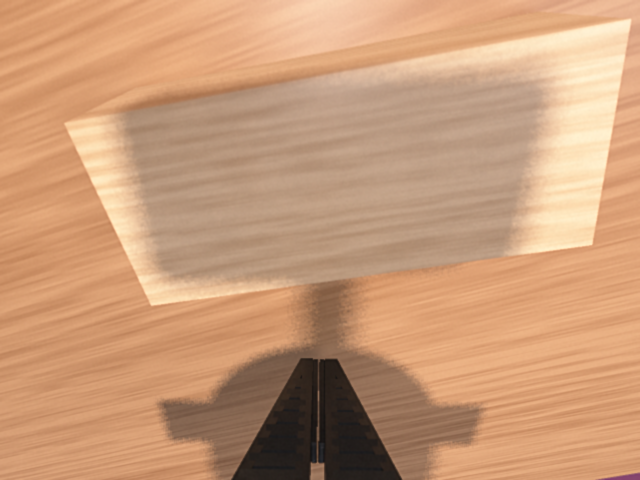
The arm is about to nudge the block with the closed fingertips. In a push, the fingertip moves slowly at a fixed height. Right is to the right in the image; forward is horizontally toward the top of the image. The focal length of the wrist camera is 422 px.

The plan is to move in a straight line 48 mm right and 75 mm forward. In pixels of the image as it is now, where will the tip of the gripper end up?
[520, 146]

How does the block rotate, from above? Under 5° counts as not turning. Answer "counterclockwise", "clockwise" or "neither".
counterclockwise
